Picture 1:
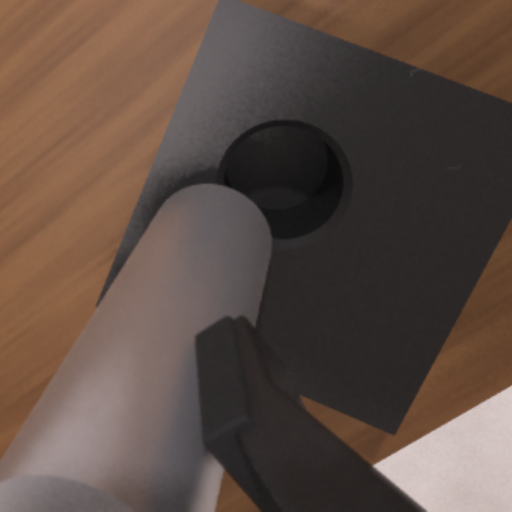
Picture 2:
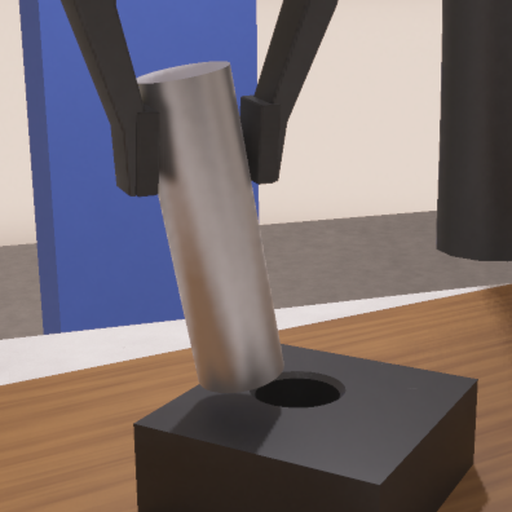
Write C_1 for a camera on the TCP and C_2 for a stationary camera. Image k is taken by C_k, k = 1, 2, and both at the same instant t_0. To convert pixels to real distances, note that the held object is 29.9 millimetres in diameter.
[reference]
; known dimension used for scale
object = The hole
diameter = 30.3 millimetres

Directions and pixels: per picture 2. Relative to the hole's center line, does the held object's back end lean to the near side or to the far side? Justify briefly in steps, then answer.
If it were straight, the held object would be seen about 69° from end-on
It's seen about 64° from end-on
Its back end leans 69 - 64 = 5° to the near side, so its leading end points to the far side
=> near side
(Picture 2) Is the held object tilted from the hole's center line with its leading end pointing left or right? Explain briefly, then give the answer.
Leading end at (241, 371)
50 mm back along its center line: (214, 235)
If it were straight, that would be at (238, 229)
The difference has a component of 24.1 px left
At about 3.06 px/mm, that's 24.1 / 3.06 = 7.9 mm
Its back end leans asin(7.9 / 50) = 9° that way, so its leading end points right
=> right
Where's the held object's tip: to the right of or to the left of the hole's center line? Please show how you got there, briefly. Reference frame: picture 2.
Leading end at (241, 371), hole at (297, 388)
Gap along the axis ≈ 10.3 mm
Pushed straight in, it lands at (241, 399)
Its miss has a component of 55.8 px left
Scale that way ≈ 2.85 px/mm
Offset = 55.8 / 2.85 = 19.6 mm
=> left
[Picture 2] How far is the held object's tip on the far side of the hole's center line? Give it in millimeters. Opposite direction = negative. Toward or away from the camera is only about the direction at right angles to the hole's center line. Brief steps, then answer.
Picture 2: leading end at (241, 371), hole at (297, 388)
Picture 1: leading end at (210, 239), hole at (283, 185)
Let g be the gap along the axis, d the offset away from picture 2's camera, and s the offset to the right in picture 2
s ≈ -19.6 mm
In picture 2 it looks 5.7 mm out along the axis: 0.93 g + 0.38 d + 0.01 s = 5.7
In picture 1 it looks 8.0 mm out along the axis: 0.24 g - 0.95 d + 0.18 s = 8.0
Solving: g = 10.2 mm, d = -9.5 mm
=> -9.5
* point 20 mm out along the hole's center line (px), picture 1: (289, 205)
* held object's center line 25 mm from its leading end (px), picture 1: (192, 285)
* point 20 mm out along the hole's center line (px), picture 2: (297, 335)
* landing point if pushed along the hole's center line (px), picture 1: (211, 228)
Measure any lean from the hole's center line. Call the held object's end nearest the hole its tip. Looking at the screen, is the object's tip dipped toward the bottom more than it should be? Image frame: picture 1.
No
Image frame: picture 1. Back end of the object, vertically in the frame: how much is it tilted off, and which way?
7°, down
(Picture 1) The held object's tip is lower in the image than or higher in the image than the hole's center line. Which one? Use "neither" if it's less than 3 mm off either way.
lower
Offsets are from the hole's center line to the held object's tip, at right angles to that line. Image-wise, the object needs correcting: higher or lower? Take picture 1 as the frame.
Higher
